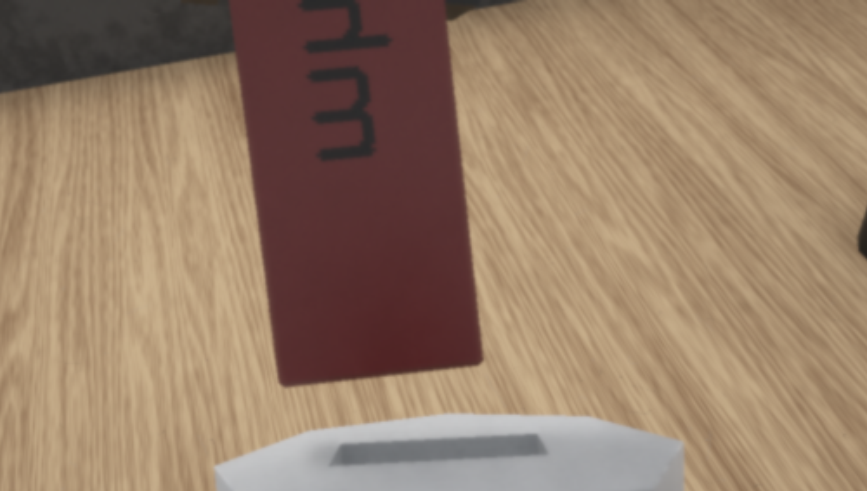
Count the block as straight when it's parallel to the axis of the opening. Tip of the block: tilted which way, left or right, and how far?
3° to the right

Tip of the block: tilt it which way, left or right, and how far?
3° to the left

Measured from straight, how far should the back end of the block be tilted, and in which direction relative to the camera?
6°, toward the camera

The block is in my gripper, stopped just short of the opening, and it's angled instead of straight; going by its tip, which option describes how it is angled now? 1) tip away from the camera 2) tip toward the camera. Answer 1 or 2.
2

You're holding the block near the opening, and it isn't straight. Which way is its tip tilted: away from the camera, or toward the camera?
toward

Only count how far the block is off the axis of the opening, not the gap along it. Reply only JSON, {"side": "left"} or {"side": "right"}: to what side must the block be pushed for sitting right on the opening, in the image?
{"side": "right"}

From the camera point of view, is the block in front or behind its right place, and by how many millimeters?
Behind, 3.1 mm

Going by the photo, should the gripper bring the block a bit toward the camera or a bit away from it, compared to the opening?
A bit toward the camera, 3.1 mm.
